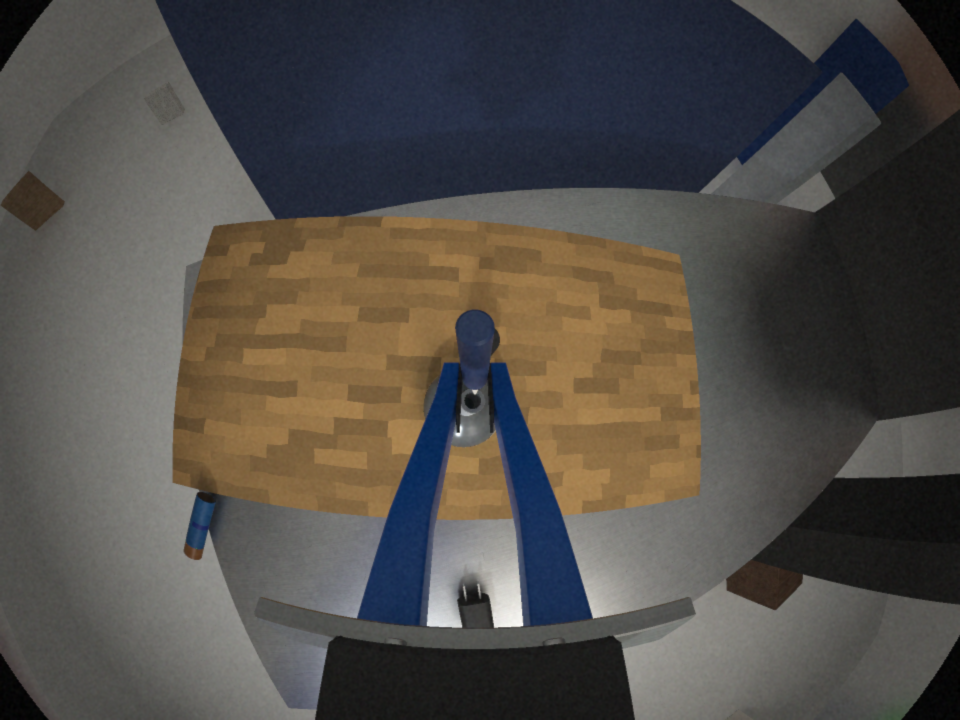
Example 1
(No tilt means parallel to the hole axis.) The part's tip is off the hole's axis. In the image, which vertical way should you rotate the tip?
Up

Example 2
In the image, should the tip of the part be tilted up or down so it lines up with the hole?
up

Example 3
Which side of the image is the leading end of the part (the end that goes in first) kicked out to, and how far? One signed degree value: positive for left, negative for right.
-7.1°

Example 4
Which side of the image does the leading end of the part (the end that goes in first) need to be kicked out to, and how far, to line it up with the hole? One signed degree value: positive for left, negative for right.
7.1°

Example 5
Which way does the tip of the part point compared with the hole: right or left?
Right

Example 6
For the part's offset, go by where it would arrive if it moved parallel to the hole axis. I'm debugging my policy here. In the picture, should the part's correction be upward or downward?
Downward

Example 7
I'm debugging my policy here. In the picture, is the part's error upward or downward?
Upward

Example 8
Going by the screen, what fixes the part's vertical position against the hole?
Bring it lower
